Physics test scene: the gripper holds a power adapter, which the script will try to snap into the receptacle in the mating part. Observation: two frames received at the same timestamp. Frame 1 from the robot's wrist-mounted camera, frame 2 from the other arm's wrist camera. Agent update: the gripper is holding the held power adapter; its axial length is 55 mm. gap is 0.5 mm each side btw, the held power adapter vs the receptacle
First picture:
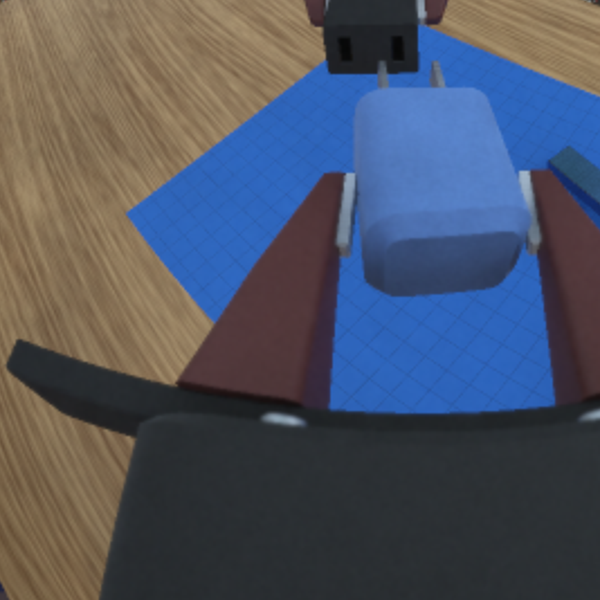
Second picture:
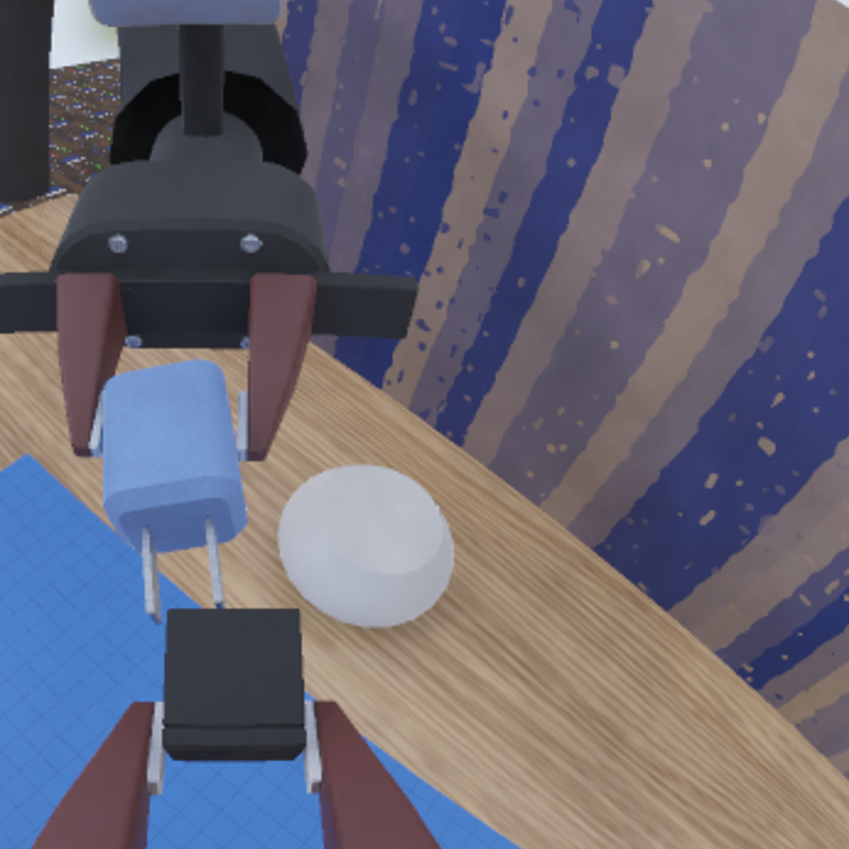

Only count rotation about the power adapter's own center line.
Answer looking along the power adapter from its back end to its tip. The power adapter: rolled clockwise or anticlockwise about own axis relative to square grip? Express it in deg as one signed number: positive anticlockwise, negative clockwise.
-7
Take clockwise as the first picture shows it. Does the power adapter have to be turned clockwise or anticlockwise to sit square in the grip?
Anticlockwise
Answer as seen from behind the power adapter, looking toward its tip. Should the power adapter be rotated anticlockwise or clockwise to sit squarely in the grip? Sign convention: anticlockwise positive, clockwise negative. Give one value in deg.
7
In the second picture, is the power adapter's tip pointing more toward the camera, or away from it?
Toward
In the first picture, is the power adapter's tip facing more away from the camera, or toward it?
Away
